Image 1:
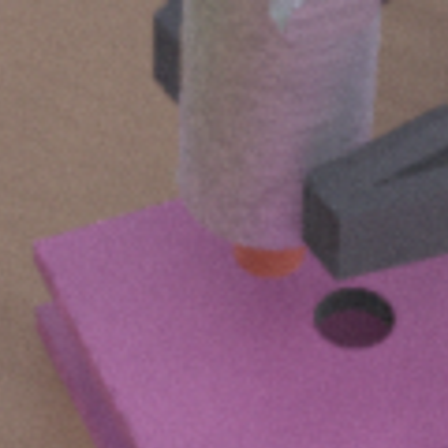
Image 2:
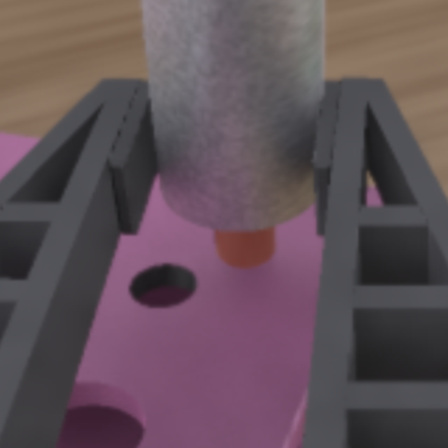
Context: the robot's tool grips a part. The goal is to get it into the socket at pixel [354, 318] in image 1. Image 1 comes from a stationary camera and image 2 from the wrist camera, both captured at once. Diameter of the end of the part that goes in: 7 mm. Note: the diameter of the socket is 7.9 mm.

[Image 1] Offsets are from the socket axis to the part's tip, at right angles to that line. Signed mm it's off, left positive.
9 mm
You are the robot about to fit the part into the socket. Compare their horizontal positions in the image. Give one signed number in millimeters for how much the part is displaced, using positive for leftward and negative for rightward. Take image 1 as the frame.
+9 mm
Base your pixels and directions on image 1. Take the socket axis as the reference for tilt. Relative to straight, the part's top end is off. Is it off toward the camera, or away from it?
away
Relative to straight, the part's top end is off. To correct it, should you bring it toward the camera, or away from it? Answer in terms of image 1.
toward
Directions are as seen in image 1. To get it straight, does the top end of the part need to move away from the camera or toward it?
Toward
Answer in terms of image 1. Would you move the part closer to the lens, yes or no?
Yes
